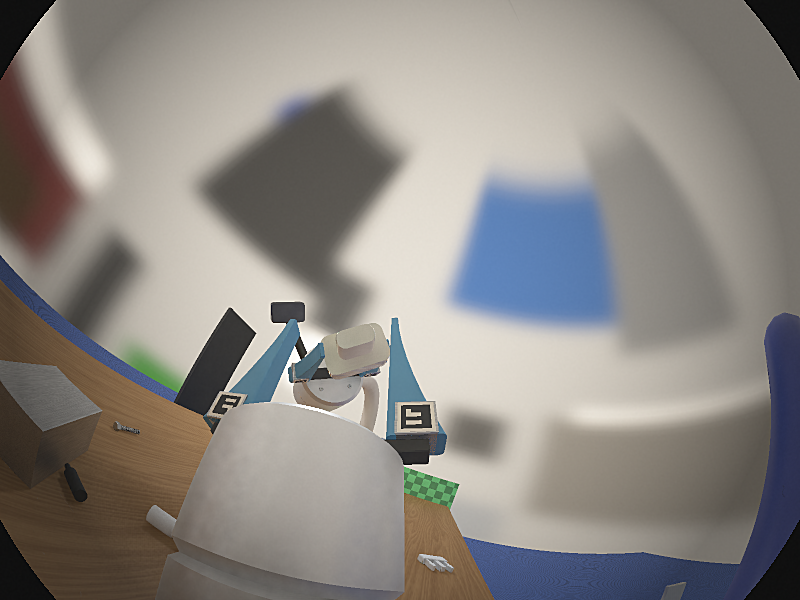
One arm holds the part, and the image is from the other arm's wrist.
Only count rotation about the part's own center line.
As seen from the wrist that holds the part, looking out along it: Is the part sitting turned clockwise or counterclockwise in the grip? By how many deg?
Clockwise, 8°
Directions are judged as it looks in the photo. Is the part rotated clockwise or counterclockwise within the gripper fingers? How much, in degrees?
Counterclockwise, 8°
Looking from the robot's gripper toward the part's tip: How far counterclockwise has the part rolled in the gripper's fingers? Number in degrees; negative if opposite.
-8
